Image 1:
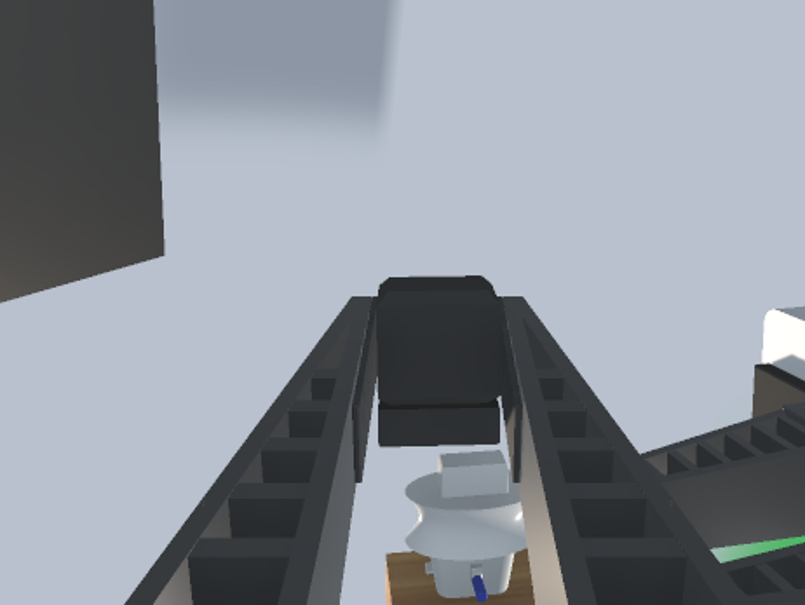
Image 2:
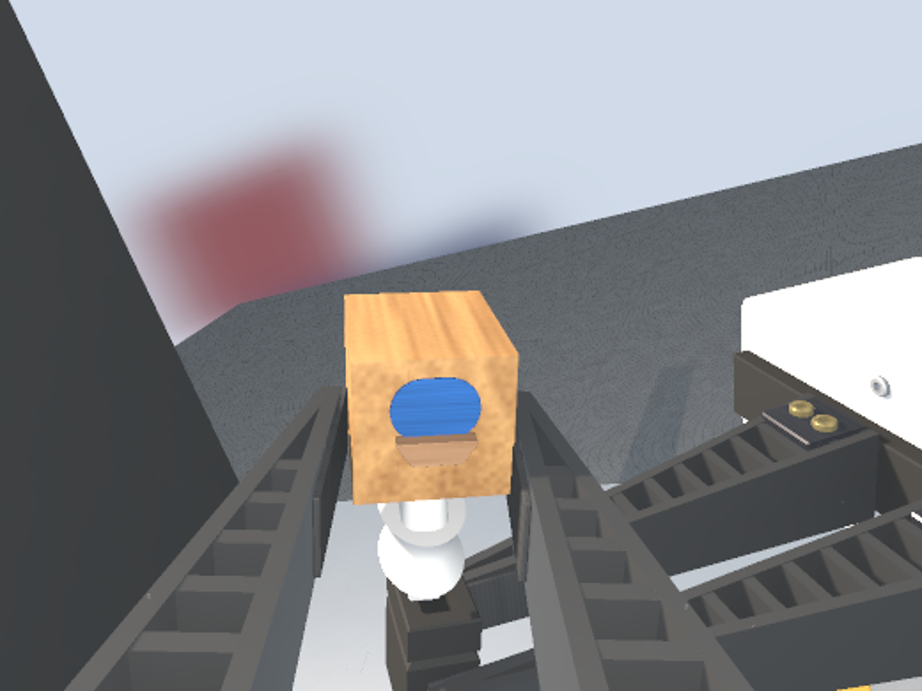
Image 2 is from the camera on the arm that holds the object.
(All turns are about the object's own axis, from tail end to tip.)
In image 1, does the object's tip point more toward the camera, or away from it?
toward
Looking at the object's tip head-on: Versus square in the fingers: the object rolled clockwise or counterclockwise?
clockwise
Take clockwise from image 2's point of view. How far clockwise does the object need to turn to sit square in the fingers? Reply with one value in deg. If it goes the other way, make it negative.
8
